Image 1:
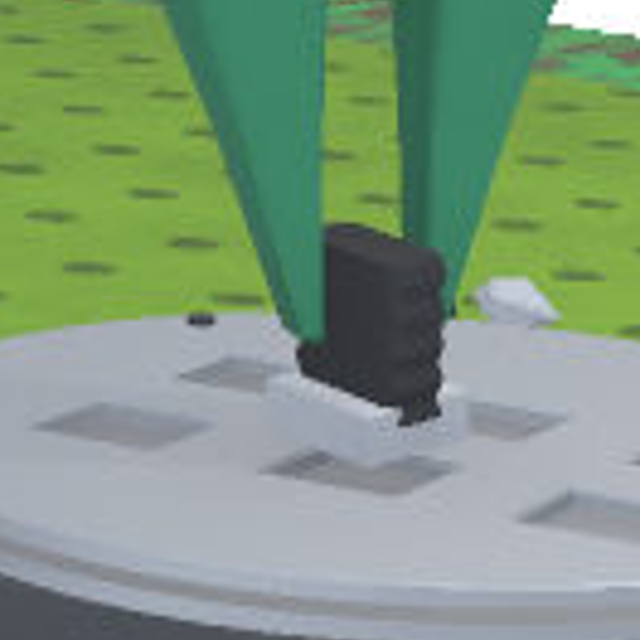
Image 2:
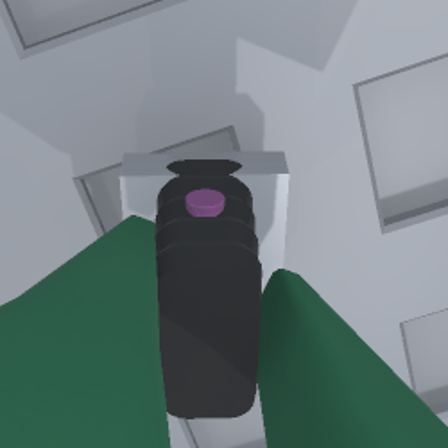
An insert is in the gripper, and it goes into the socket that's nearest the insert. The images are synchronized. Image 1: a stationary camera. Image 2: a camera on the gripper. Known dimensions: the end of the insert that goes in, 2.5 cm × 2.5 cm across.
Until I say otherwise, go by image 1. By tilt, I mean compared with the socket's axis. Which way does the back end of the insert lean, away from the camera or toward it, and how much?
Toward the camera, 5.8 degrees.

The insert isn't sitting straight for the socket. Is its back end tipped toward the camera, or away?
Toward

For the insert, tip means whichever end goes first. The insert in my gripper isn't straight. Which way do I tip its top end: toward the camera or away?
Away from the camera.

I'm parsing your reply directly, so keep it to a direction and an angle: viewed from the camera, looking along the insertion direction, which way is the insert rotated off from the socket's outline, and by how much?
clockwise 16.6°

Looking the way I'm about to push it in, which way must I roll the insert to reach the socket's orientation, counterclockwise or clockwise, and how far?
Counterclockwise, 16.6°.

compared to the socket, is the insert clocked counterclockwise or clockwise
clockwise

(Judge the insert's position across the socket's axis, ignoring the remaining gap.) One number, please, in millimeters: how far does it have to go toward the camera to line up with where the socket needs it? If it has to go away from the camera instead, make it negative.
+5 mm

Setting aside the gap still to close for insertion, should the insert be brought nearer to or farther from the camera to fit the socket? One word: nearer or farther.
nearer

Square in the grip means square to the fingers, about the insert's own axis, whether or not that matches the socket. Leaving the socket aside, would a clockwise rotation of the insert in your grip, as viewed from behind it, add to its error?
No

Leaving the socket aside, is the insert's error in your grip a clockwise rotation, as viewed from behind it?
No

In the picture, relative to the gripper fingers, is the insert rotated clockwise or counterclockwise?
It's rotated counterclockwise.

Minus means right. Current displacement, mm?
-1 mm
